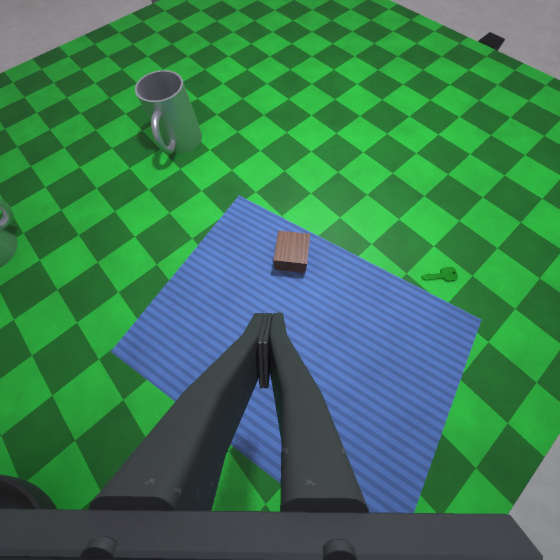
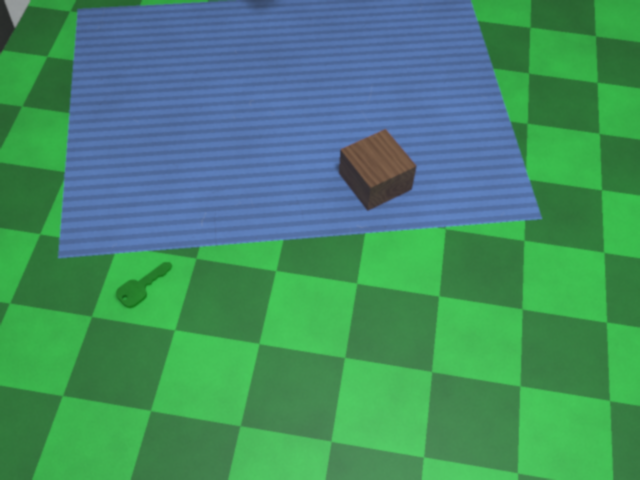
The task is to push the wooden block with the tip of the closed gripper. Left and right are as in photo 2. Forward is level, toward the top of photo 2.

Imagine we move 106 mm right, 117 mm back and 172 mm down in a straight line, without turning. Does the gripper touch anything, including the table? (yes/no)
yes
